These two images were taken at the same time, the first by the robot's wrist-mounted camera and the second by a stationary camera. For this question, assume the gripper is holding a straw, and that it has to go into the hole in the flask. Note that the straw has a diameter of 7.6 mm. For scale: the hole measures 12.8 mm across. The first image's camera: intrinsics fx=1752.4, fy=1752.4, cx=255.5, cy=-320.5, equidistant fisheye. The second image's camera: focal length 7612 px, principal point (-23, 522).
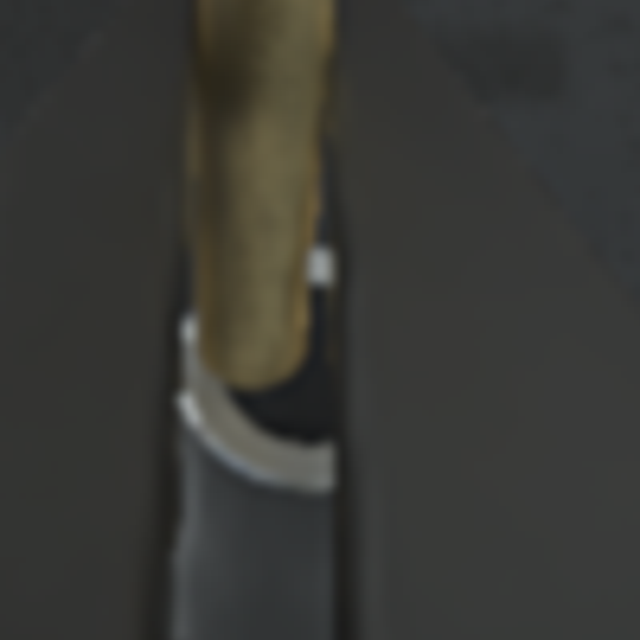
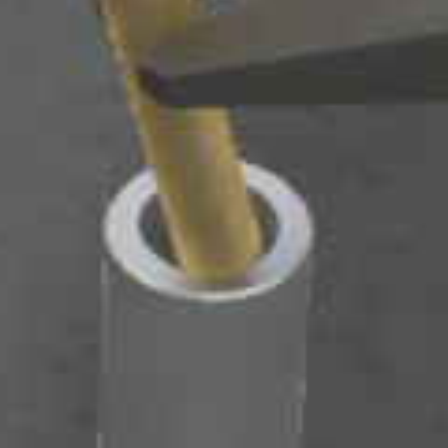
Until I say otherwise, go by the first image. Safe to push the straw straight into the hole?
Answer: No. Tilt the straw's tail end 14° to the near side, pivoting on its bottom. Move the straw 0.4 cm right. Then push it straight in.
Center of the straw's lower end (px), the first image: (249, 343)
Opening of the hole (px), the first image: (311, 362)
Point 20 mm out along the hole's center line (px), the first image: (324, 243)
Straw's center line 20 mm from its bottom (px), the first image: (258, 154)
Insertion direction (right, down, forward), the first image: [-0.01, 0.69, 0.72]
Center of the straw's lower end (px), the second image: (219, 247)
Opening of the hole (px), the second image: (209, 224)
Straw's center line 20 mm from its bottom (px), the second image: (175, 97)
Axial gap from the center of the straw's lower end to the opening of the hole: 0.1 cm
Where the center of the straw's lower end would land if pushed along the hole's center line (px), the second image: (218, 258)
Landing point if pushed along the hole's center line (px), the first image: (248, 350)

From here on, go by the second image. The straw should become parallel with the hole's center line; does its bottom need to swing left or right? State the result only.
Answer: Left
